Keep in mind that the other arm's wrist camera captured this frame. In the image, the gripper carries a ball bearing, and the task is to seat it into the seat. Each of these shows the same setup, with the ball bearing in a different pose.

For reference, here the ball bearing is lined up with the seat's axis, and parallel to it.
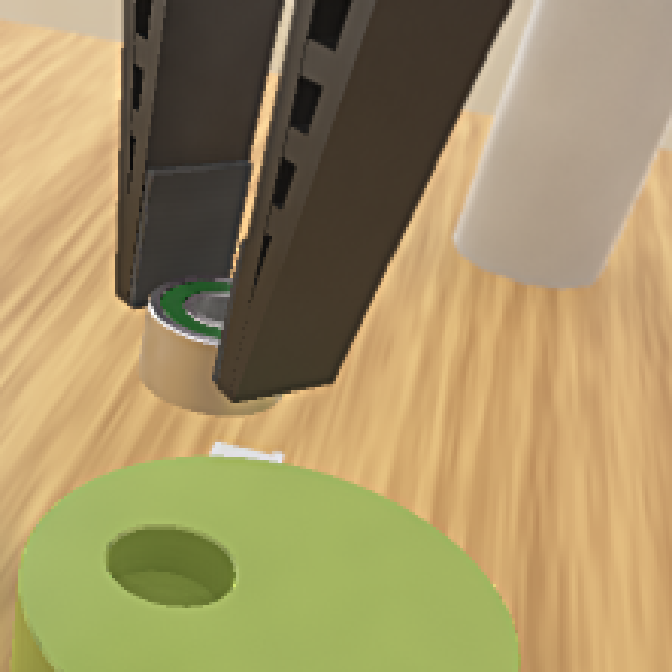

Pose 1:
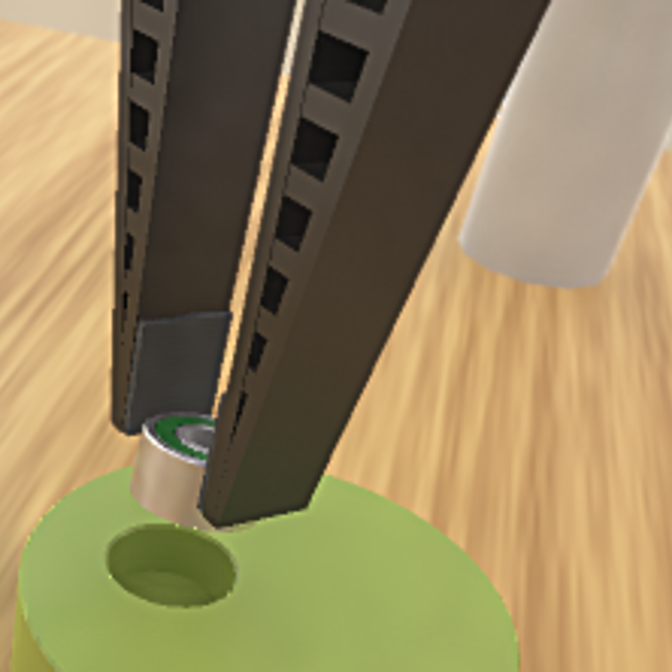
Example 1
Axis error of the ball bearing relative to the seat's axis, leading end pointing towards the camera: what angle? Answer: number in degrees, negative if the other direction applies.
10

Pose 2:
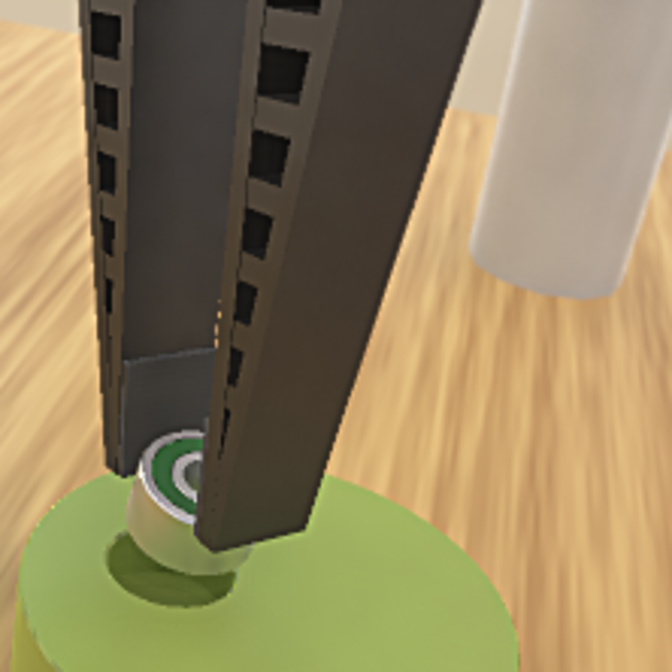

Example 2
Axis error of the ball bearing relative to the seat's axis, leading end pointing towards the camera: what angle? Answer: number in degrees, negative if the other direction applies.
-8

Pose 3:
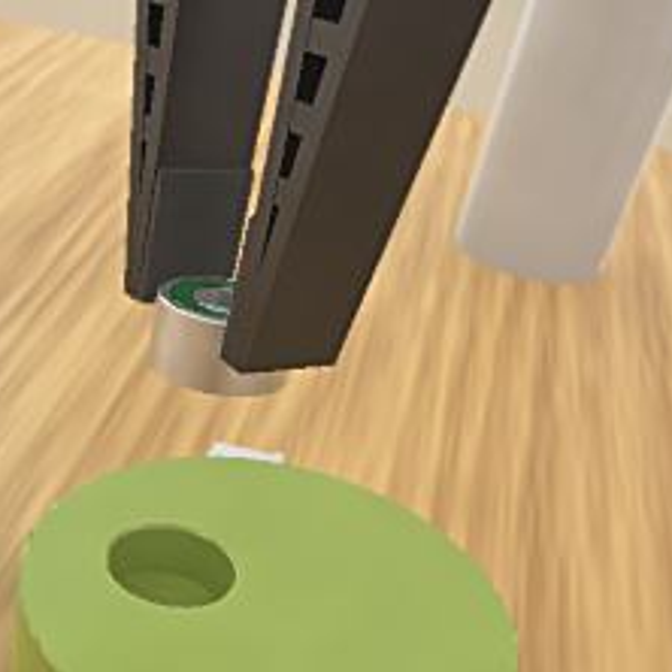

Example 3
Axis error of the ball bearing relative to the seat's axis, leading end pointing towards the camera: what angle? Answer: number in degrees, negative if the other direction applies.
7

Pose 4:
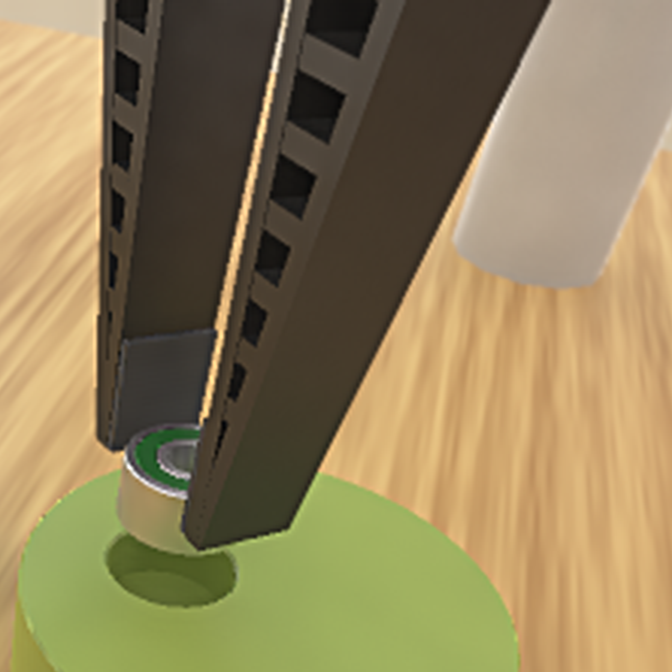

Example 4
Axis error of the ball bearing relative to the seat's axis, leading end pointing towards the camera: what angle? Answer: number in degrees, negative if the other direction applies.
0

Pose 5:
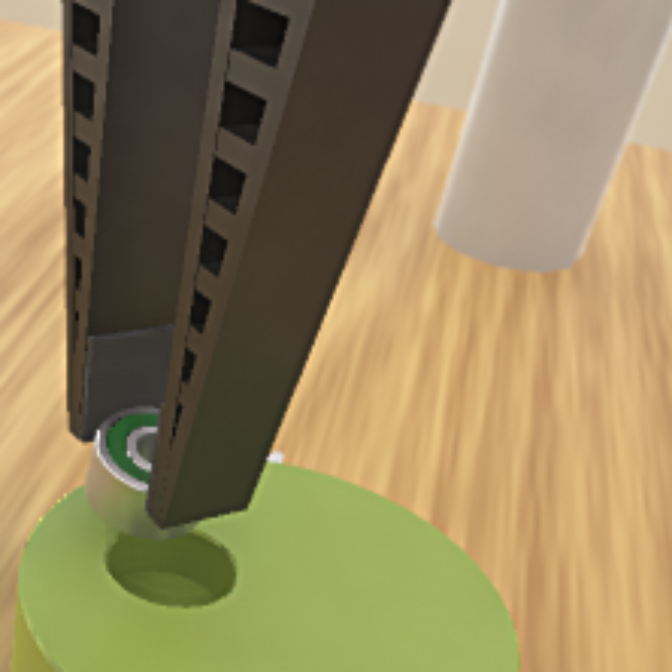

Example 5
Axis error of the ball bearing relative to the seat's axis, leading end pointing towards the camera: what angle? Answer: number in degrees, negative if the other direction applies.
-8

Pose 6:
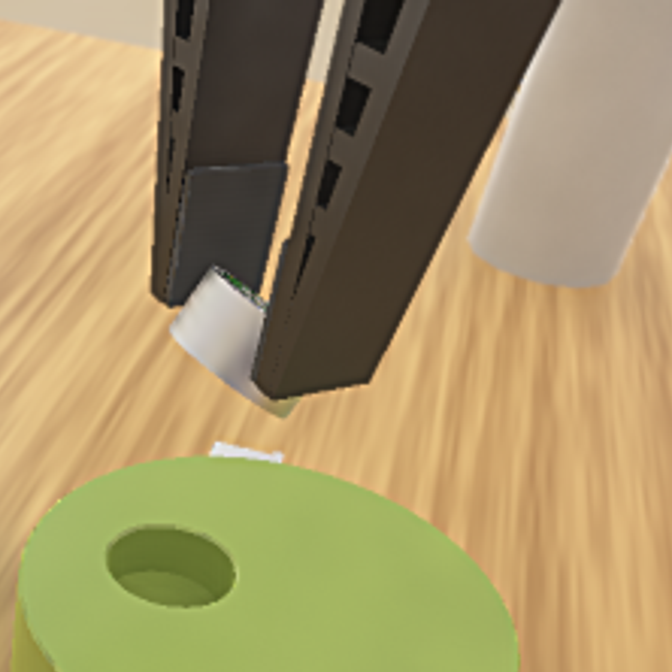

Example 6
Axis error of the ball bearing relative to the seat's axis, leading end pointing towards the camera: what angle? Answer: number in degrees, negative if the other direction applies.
19

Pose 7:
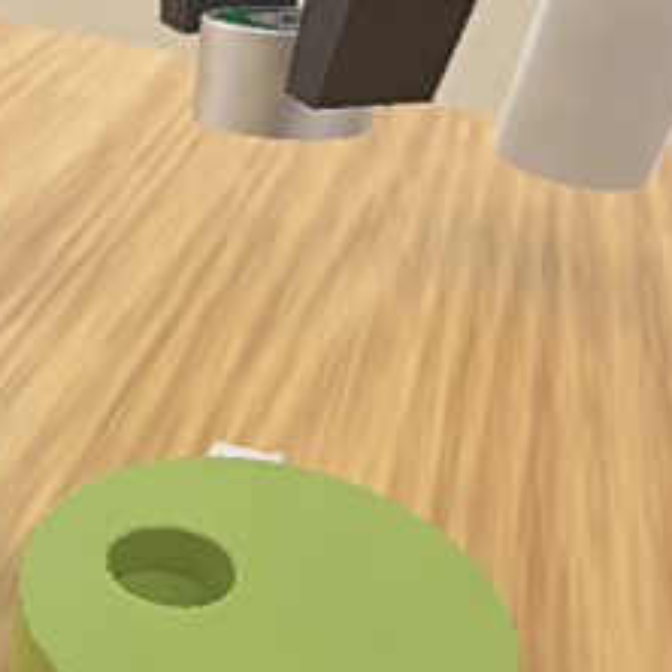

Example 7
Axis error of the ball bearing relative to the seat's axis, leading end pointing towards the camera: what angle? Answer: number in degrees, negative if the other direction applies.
5
